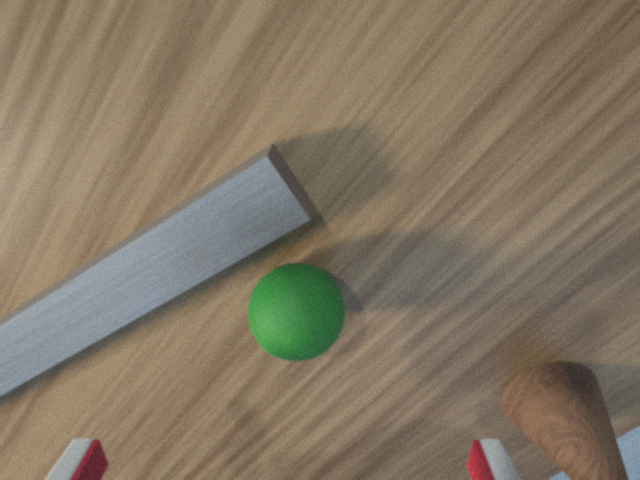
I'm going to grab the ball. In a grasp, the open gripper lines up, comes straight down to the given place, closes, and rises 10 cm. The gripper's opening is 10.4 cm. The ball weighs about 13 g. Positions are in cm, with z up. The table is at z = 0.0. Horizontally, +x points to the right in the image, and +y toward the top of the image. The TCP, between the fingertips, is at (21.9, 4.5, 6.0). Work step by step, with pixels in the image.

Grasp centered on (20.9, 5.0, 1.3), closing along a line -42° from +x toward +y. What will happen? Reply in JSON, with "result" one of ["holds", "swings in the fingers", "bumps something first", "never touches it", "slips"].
Open fingertips: (152, 250) and (364, 395)
Their height above the table: 1.3 cm
Way in: a finger hits the solid steel bar at (139, 264).
Answer: {"result": "bumps something first"}
